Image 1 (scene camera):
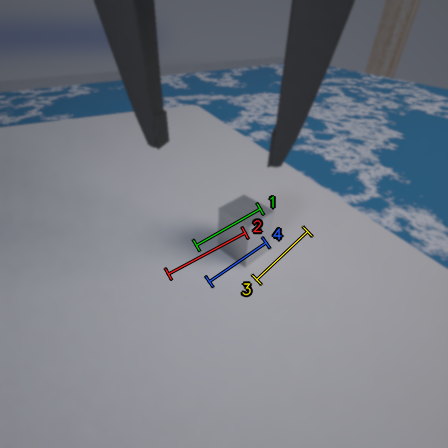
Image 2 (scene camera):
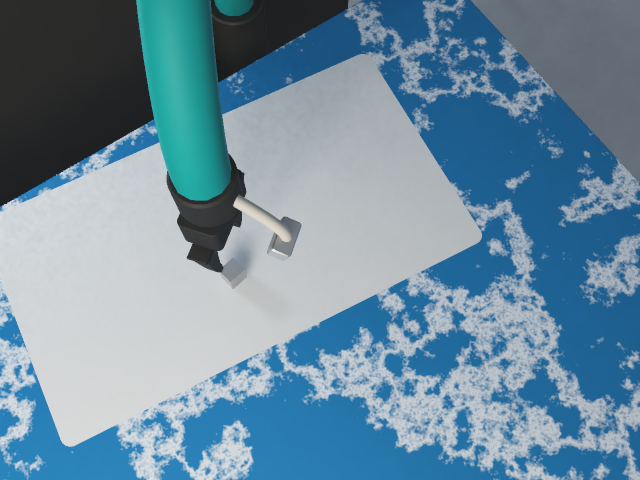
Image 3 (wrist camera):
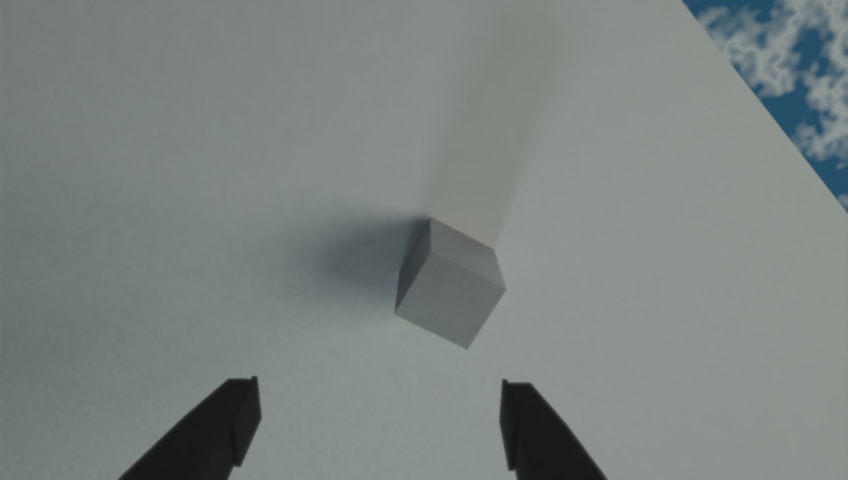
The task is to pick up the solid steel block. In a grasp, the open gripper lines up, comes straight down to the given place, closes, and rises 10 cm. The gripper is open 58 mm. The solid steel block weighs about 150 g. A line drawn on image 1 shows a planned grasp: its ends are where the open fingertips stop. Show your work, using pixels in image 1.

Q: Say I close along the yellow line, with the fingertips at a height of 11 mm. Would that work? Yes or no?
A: Open fingertips: (256, 279) and (307, 231)
Way in: clear.
Between the pads: nothing. They close 8 mm to the side of it.
Answer: No
